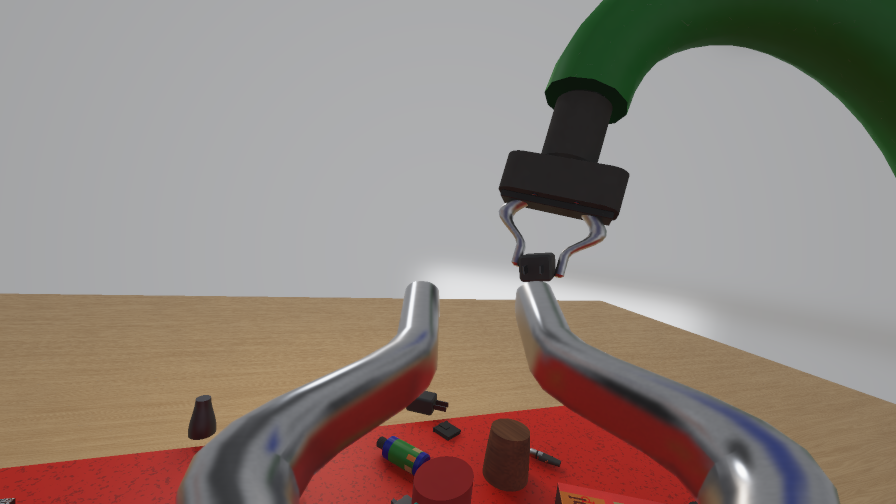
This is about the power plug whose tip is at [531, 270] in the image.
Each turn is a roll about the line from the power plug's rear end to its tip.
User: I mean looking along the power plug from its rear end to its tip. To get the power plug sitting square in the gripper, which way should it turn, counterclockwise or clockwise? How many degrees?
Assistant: counterclockwise, 17°
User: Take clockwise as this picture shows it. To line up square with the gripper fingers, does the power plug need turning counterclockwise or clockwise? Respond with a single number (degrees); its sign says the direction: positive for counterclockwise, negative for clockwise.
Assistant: -17
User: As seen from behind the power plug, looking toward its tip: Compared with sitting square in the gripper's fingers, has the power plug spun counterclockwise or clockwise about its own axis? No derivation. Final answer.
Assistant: clockwise
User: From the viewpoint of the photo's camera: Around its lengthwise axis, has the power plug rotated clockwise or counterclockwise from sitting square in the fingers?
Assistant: counterclockwise
